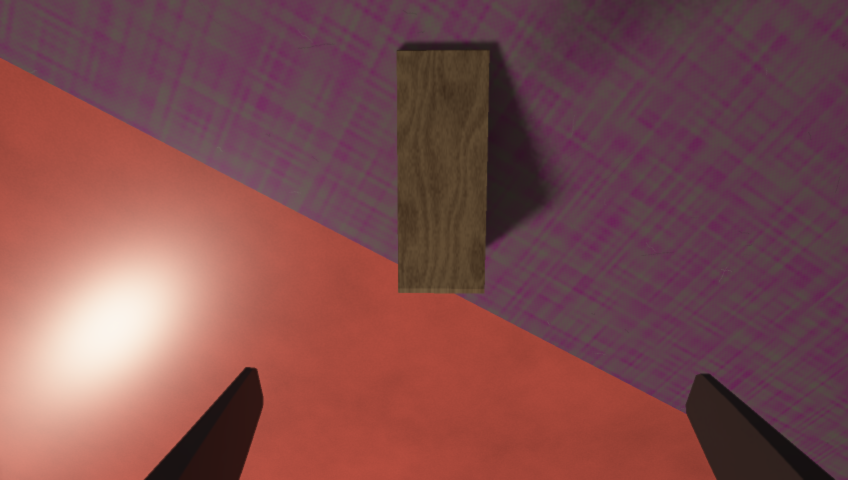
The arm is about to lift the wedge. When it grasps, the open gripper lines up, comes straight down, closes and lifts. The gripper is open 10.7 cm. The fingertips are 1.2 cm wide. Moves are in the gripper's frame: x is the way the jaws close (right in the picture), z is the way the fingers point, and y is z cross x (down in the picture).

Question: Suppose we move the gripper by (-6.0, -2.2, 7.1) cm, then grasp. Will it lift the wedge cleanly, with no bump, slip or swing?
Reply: No
